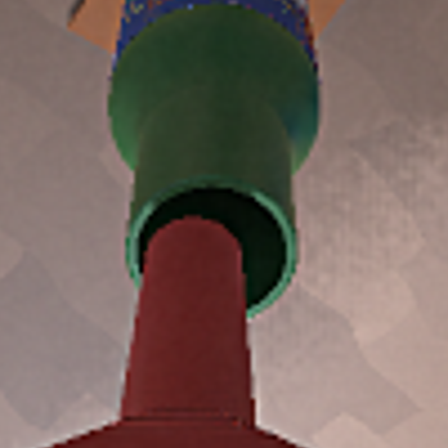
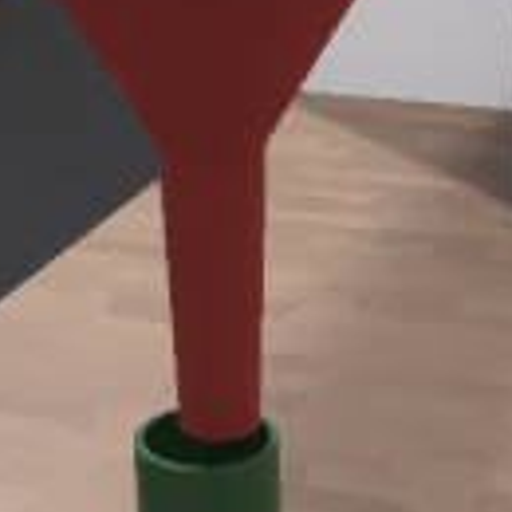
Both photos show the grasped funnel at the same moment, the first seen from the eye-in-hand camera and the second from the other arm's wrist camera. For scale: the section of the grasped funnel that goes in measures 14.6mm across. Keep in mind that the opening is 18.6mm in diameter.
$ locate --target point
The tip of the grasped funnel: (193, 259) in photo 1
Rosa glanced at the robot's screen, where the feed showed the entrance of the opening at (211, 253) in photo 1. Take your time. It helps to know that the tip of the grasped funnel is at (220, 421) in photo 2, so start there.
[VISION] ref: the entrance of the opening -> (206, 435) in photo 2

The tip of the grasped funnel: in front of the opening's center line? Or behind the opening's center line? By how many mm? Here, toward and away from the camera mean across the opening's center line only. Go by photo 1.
0.0 mm
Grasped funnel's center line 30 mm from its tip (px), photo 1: (188, 396)
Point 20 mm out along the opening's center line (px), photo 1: (210, 338)
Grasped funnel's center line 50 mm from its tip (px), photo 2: (209, 79)
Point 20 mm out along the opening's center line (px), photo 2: (202, 307)
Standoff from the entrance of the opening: 1.7 mm
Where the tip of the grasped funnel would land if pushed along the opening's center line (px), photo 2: (220, 432)
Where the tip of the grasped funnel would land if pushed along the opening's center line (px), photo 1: (194, 253)
